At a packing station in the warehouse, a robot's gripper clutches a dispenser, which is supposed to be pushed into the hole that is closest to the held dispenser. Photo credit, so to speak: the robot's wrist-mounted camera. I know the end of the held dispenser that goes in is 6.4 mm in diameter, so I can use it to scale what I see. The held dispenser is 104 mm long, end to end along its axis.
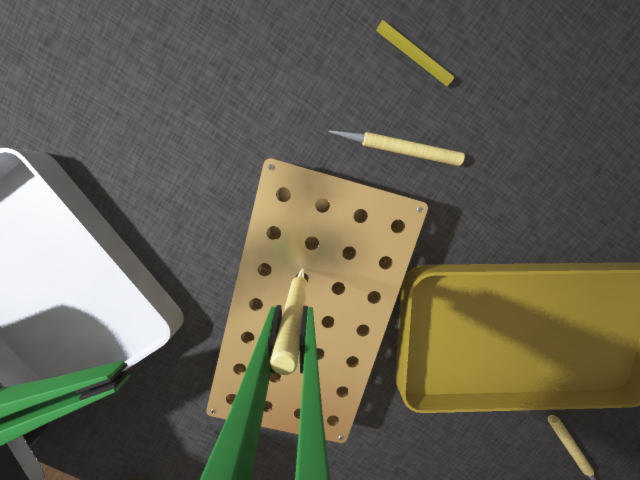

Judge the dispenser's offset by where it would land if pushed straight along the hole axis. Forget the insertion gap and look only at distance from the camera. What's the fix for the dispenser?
Move it away from the camera.

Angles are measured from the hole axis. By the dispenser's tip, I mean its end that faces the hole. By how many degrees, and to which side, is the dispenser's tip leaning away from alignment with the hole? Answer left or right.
2 degrees, right

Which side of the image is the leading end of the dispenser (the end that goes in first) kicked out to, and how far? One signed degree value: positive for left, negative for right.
-2°

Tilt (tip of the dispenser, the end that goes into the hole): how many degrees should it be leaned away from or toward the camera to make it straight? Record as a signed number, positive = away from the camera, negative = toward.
2°
